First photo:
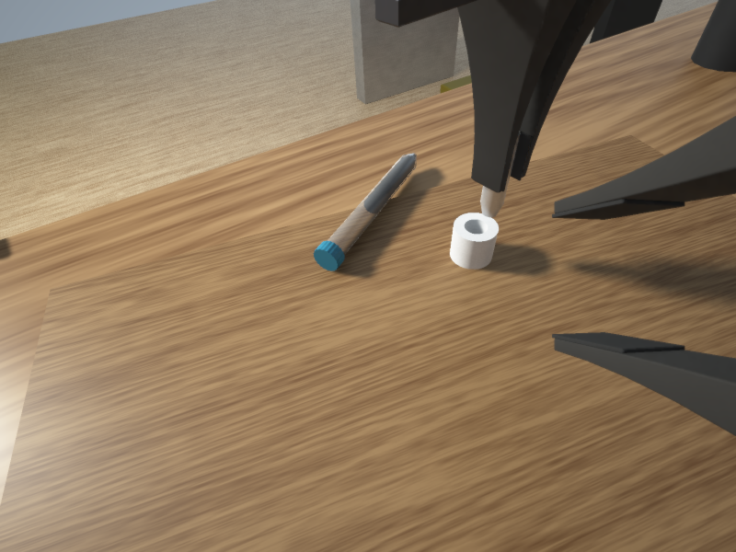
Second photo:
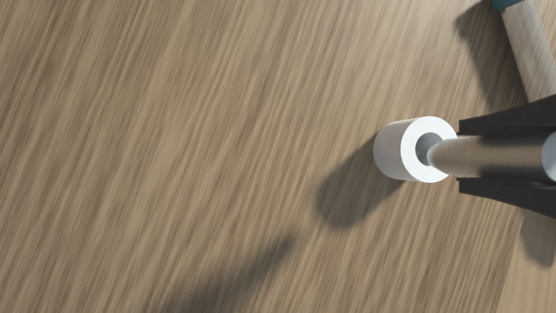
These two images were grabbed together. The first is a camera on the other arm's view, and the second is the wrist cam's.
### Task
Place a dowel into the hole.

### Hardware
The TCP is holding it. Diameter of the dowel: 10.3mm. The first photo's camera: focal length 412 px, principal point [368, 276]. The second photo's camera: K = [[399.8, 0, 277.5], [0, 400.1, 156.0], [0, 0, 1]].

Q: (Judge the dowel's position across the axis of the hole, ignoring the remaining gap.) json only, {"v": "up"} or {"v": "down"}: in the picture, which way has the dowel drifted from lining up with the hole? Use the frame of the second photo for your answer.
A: {"v": "down"}
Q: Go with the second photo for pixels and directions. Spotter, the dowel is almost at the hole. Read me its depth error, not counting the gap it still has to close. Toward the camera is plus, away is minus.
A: +4 mm
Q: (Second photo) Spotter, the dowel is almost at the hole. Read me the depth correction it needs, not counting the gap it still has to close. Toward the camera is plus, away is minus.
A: -4 mm
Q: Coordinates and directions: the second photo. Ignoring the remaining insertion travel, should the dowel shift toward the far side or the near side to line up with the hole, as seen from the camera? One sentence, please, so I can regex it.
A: It should shift toward the far side.
